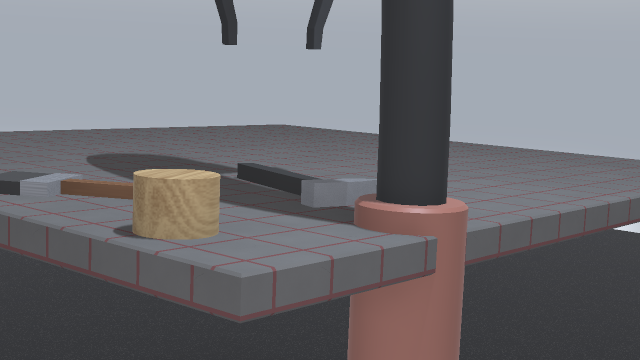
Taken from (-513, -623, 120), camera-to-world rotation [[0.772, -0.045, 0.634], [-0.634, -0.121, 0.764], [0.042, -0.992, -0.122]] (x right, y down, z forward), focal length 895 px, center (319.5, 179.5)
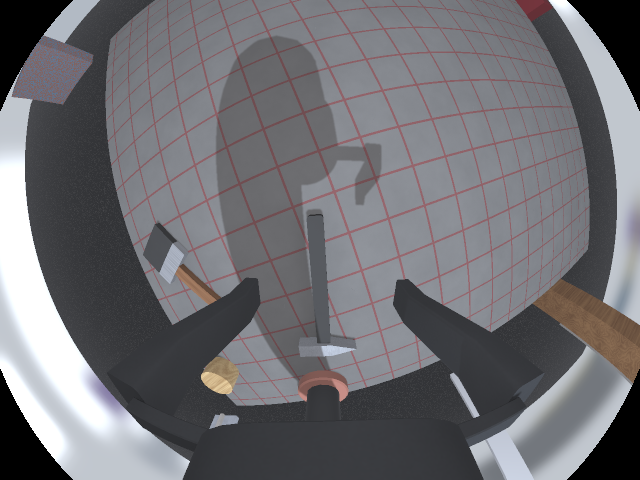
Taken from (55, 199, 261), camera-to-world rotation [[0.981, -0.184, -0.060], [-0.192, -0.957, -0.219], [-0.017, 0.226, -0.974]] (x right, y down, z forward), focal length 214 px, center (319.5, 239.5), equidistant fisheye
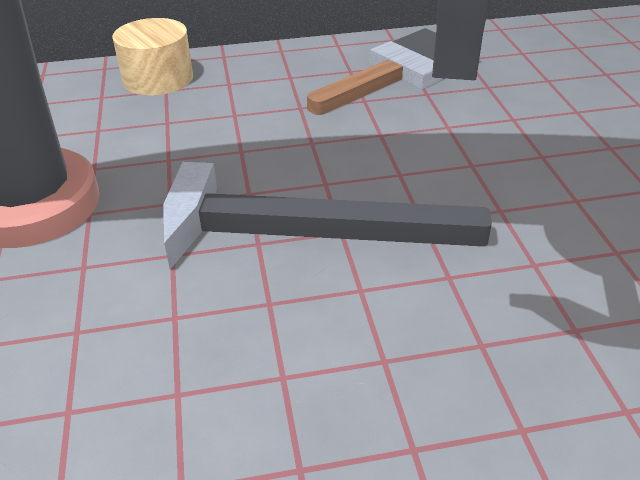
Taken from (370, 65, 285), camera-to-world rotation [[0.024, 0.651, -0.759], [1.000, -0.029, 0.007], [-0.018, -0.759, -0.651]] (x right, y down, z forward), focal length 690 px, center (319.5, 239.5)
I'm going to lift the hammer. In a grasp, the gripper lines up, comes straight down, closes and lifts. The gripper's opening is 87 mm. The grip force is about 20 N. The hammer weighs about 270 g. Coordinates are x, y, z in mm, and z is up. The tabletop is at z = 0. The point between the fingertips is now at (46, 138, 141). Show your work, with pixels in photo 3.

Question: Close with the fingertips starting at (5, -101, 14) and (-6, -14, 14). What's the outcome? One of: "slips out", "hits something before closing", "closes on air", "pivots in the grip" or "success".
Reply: Open fingertips: (62, 198) and (195, 185)
Their height above the table: 14 mm
Way in: a finger hits the hammer at (206, 166).
Answer: hits something before closing
